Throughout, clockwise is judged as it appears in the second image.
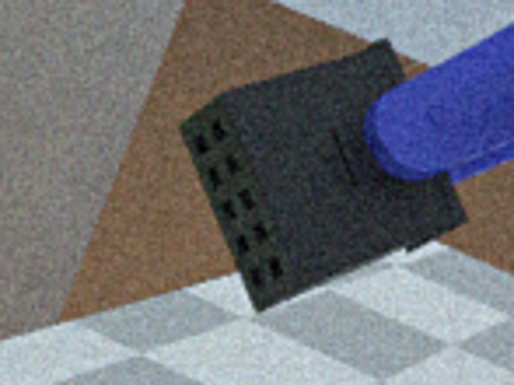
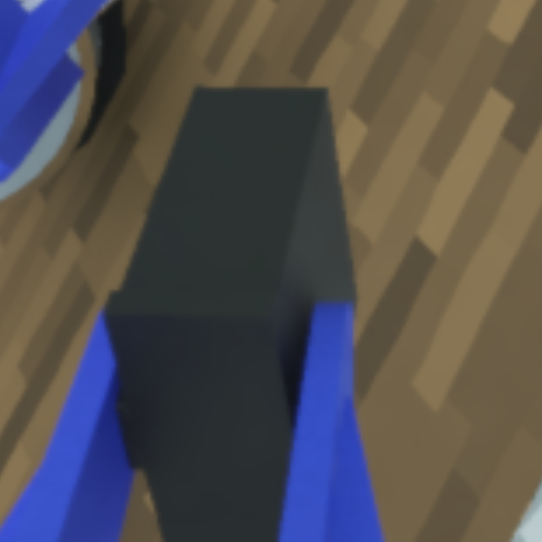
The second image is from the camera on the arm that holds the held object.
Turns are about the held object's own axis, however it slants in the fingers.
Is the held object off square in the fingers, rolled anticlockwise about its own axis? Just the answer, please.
yes
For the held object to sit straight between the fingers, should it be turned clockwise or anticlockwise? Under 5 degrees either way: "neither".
neither
